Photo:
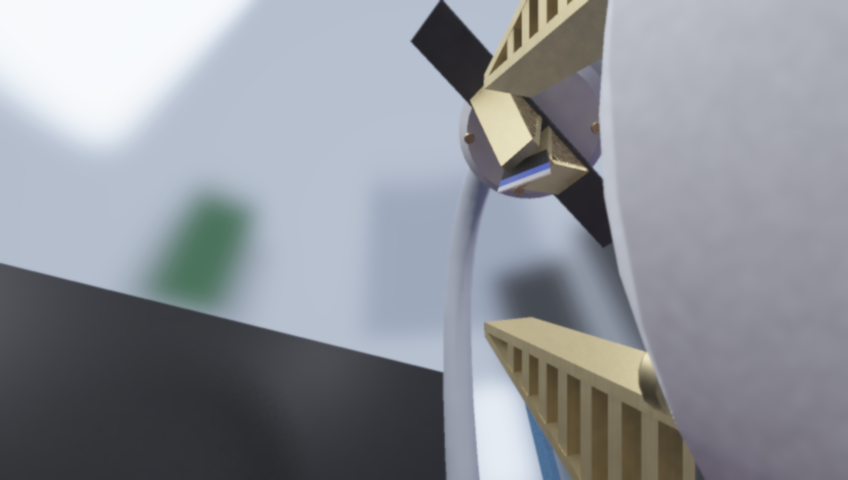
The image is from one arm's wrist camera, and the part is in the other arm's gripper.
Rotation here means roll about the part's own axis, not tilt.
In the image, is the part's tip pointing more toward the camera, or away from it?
Toward
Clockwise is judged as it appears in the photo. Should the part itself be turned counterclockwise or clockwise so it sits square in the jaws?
Counterclockwise
